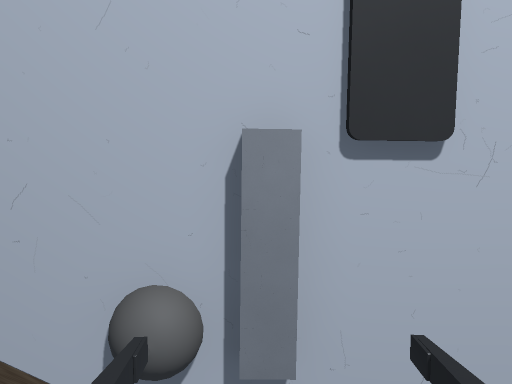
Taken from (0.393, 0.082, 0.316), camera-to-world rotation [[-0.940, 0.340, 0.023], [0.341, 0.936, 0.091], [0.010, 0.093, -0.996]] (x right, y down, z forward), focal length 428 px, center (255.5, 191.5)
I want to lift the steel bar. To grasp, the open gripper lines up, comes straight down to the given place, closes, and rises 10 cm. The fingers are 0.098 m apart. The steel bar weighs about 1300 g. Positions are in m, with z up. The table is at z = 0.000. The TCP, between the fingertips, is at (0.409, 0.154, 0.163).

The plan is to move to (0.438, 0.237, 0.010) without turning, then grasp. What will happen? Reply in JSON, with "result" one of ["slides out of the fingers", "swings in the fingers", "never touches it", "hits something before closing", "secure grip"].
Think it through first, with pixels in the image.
Open fingertips: (201, 368) and (332, 367)
Their height above the table: 0.010 m
Way in: clear.
The fingers overlap it by 0.013 m from their tips.
Width at the pads: 0.040 m
Once gripped, the pads press on it head-on.
Weight: about 1300 g
Center of mass: (269, 253), 0.088 m horizontally from the middle of where it's gripped
That's more twist than the pads can resist.
Answer: {"result": "swings in the fingers"}

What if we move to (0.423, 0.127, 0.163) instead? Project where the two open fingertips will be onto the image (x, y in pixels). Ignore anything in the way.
(84, 294) and (350, 293)

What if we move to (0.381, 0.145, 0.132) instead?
(215, 278) and (436, 277)
